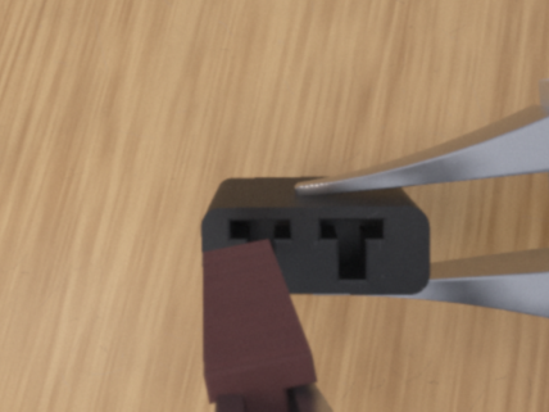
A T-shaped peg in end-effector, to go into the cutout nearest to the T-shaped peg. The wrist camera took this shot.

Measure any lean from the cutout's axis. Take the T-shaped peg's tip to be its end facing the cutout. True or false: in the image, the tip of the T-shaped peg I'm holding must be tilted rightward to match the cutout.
True
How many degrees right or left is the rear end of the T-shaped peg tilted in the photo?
8° right.
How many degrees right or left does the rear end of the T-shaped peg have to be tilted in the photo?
8° left.
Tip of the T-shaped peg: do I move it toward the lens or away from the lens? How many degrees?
Toward the lens, 2°
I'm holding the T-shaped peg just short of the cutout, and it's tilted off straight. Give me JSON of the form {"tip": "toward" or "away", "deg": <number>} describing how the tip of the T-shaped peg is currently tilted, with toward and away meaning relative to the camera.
{"tip": "away", "deg": 2}
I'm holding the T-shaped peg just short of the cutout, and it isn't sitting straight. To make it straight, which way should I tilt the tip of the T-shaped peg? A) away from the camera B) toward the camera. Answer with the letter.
B
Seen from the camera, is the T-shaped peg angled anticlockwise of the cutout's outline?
Yes
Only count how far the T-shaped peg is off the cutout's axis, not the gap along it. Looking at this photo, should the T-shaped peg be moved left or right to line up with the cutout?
It should be moved right.
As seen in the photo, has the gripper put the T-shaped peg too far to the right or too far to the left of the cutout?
It has put it too far to the left.
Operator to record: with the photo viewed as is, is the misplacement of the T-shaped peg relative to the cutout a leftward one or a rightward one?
Leftward
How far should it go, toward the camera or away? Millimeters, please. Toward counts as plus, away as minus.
+1 mm
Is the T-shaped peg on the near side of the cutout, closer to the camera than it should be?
No
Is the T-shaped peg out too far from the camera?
Yes
